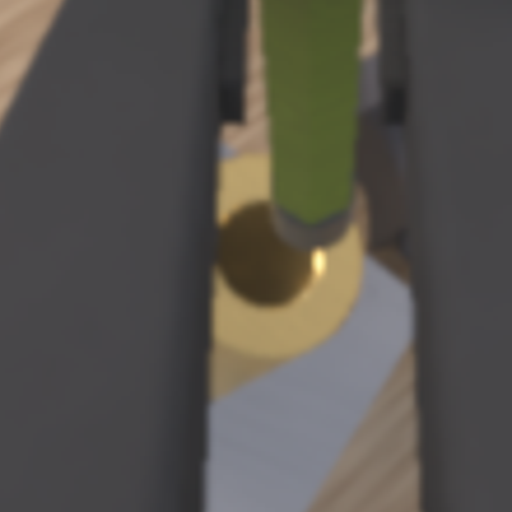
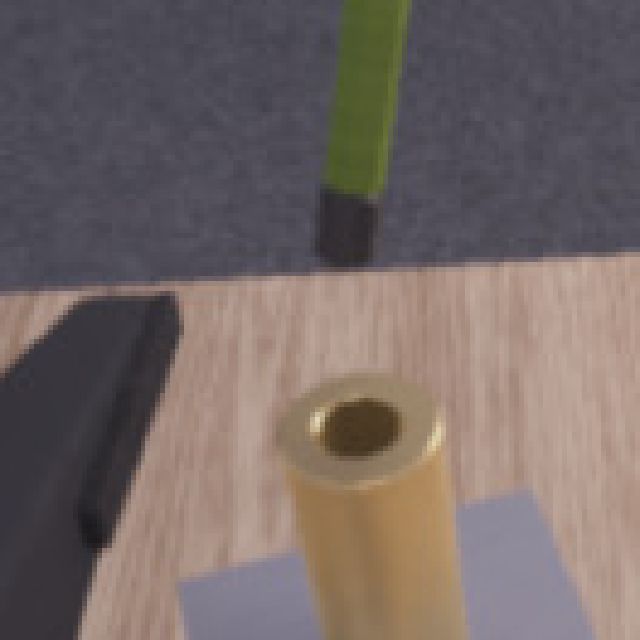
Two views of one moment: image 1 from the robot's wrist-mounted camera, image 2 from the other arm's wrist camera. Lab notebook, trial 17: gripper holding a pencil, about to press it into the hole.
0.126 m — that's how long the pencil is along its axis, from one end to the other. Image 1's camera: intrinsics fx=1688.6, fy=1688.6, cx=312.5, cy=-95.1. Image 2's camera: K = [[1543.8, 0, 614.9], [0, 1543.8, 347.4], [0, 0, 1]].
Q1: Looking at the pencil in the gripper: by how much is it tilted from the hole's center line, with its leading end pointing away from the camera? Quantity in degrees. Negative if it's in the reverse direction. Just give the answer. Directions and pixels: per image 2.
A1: -13
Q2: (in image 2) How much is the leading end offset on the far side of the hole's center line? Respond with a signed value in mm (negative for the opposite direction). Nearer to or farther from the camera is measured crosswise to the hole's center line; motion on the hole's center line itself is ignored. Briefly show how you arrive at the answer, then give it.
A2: Image 2: leading end at (343, 259), hole at (359, 426)
Image 1: leading end at (313, 212), hole at (268, 252)
Let g be the gap along the axis, d the offset away from image 2's camera, and s the offset to the right in image 2
s ≈ 1.9 mm
In image 2 it looks 25.9 mm out along the axis: 0.72 g + 0.69 d = 25.9
In image 1 it looks 6.8 mm out along the axis: 0.39 g - 0.9 d - 0.2 s = 6.8
Solving: g = 30.8 mm, d = 5.4 mm
Answer: 5.4
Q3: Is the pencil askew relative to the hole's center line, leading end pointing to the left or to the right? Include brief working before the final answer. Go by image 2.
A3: Leading end at (343, 259)
30 mm back along its center line: (367, 75)
If it were straight, that would be at (316, 96)
The difference has a component of 54.4 px to the right
At about 6.95 px/mm, that's 54.4 / 6.95 = 7.8 mm
Its back end leans asin(7.8 / 30) = 15° that way, so its leading end points to the left
Answer: Left
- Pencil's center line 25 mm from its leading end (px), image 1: (313, 148)
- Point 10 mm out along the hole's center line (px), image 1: (293, 234)
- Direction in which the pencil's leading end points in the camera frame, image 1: [0.00, 0.43, 0.90]
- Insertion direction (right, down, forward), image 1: [-0.34, 0.40, 0.85]
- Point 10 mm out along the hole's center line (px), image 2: (351, 382)
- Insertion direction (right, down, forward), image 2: [0.01, 0.74, 0.67]
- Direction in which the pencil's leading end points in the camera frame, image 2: [-0.19, 0.89, 0.42]
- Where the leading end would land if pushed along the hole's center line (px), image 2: (366, 402)
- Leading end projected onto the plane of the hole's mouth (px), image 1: (231, 271)
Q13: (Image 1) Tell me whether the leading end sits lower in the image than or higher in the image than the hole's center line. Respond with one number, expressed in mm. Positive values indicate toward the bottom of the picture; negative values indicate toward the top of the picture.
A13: 2.9
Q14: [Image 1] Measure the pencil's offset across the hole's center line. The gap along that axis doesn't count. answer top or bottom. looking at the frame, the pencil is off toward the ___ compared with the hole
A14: bottom
